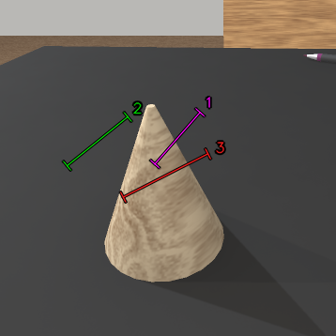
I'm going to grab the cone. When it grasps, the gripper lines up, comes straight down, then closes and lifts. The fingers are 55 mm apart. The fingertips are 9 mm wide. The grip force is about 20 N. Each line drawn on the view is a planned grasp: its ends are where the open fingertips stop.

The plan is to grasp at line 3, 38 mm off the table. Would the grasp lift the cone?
Yes
